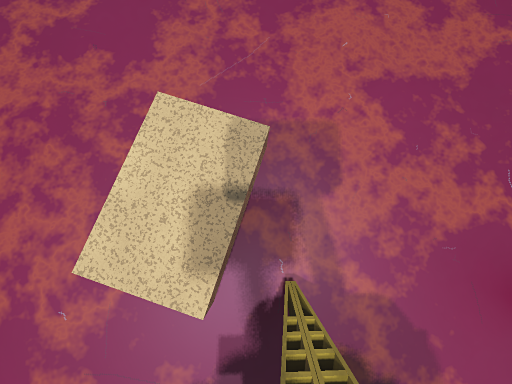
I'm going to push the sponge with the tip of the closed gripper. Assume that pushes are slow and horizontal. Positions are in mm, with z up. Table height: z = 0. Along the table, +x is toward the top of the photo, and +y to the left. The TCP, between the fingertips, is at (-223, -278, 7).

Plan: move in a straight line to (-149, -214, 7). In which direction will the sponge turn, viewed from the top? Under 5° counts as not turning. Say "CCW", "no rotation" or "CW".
CCW

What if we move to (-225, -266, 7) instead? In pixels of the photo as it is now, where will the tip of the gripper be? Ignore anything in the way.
(270, 294)

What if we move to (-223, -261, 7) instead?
(260, 289)

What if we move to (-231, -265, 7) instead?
(268, 304)
